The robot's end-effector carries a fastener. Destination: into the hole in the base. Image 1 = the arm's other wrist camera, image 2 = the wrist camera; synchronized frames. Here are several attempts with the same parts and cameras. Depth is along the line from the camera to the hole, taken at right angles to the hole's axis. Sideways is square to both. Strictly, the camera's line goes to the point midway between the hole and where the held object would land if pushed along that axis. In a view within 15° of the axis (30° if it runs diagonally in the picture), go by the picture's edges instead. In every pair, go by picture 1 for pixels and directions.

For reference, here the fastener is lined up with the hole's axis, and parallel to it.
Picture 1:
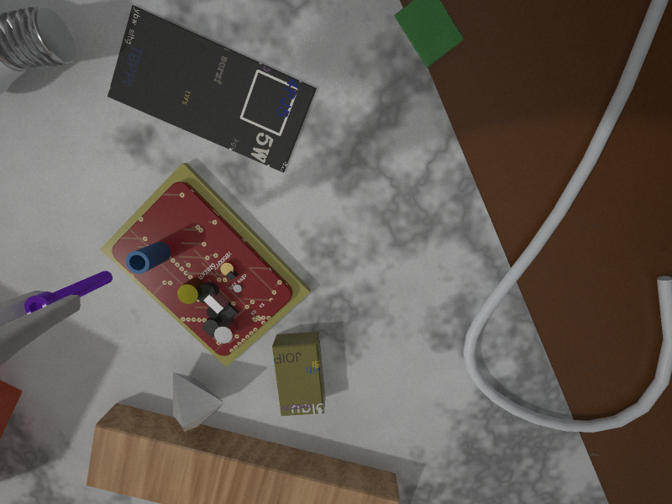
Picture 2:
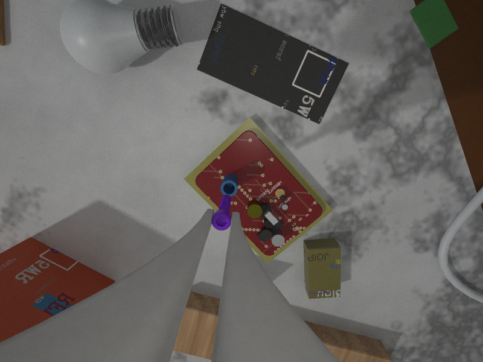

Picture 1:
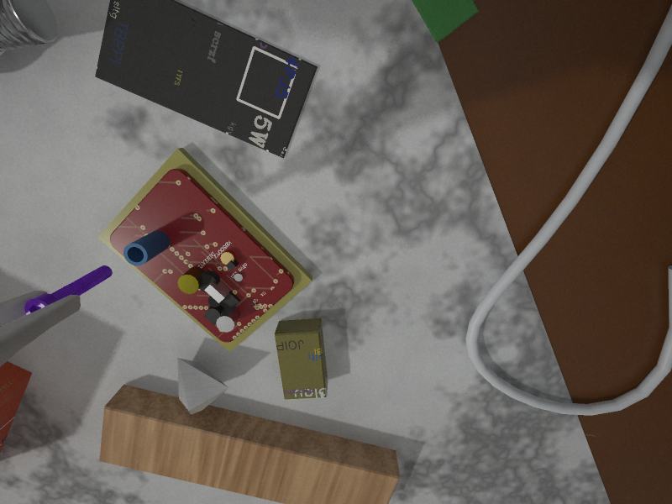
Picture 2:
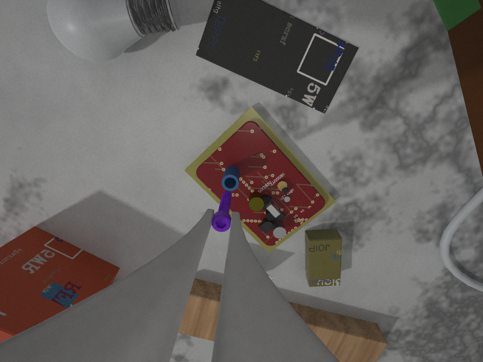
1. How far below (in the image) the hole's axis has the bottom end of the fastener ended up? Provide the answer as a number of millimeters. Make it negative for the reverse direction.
-0.2
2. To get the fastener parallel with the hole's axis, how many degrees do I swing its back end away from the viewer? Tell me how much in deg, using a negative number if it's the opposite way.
0
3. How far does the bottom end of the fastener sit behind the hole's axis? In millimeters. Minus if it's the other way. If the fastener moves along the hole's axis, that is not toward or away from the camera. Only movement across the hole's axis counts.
0.3
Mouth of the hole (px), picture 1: (135, 254)
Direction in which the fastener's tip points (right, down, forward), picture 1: [0.03, -0.31, 0.95]

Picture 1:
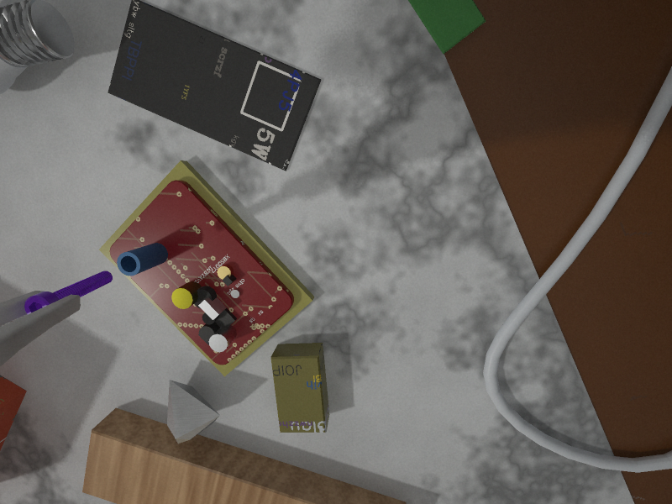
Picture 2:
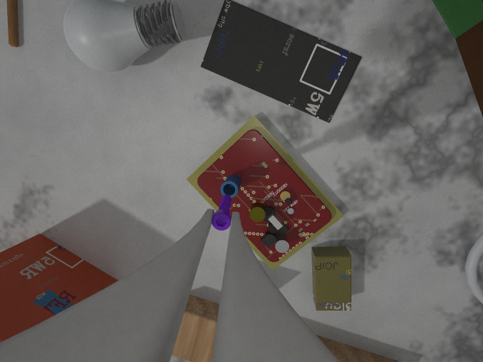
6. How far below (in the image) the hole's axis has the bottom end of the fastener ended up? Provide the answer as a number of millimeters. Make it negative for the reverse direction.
1.3
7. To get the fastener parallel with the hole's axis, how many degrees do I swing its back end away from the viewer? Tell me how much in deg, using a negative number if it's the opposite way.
4
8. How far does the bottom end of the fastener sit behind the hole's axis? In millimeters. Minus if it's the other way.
-0.1
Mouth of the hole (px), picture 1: (128, 264)
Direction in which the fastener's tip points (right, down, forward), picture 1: [0.02, -0.21, 0.98]

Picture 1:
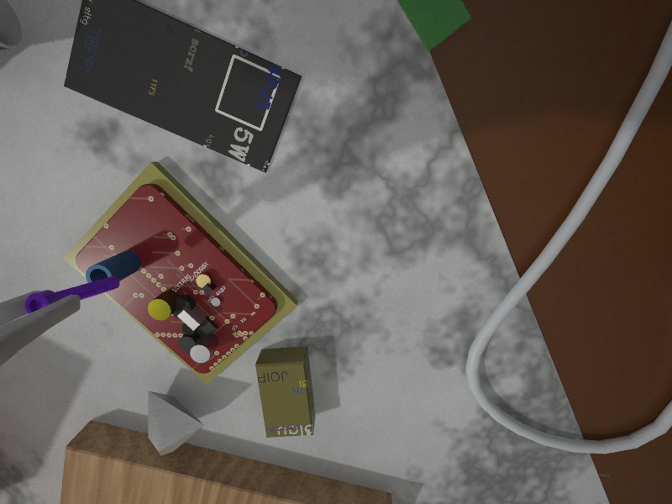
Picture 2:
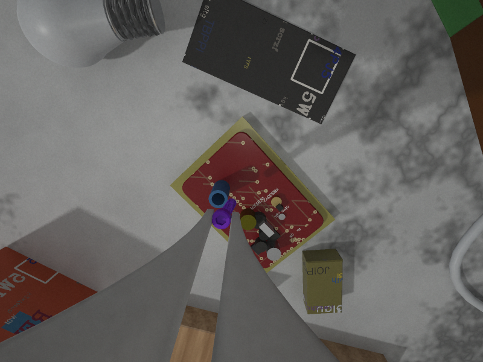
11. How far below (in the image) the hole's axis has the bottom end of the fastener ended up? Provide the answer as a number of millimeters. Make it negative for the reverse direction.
3.4
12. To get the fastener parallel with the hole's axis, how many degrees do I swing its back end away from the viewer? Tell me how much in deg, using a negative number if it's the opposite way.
-1
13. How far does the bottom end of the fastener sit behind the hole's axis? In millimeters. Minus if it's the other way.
-4.9
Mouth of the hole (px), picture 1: (98, 277)
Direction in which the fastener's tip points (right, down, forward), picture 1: [0.11, -0.12, 0.99]
